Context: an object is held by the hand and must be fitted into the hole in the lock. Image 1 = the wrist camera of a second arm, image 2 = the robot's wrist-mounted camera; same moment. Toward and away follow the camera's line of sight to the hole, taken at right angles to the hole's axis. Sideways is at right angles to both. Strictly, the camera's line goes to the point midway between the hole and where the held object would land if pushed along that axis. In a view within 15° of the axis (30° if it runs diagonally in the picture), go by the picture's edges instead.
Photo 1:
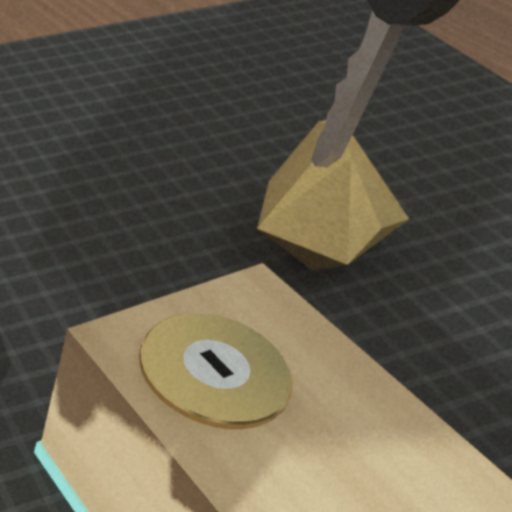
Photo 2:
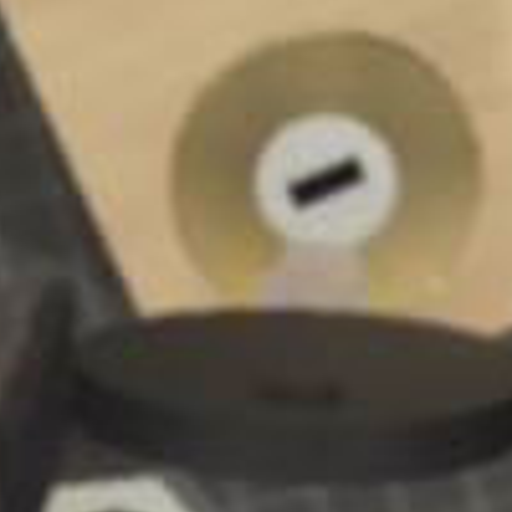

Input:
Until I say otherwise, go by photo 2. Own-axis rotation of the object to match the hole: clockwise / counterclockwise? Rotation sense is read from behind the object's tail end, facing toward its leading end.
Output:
Counterclockwise
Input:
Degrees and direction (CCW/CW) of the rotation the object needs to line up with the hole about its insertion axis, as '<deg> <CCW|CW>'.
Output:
27 CCW
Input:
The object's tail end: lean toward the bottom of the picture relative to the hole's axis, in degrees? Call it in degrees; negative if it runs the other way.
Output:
0
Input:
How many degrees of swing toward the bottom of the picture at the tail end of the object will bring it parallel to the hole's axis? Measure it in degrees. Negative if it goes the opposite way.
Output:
0
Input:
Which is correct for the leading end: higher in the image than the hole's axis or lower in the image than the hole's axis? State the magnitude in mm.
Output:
Higher, 2.6 mm
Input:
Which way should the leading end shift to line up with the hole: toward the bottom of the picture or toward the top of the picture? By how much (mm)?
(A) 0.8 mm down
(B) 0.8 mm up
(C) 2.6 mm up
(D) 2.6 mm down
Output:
D
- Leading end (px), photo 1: (319, 163)
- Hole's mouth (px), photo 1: (216, 363)
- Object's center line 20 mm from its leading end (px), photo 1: (382, 28)
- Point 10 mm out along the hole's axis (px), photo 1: (233, 325)
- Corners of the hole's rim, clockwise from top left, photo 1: (199, 353), (210, 349), (234, 374), (223, 378)
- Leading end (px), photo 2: (310, 253)
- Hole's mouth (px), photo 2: (326, 182)
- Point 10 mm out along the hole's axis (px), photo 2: (326, 203)
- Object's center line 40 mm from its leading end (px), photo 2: (299, 433)
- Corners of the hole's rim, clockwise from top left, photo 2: (284, 185), (355, 153), (368, 180), (296, 211)
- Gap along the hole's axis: 42.2 mm
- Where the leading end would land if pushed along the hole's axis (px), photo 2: (315, 154)
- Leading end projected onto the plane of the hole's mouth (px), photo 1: (228, 360)
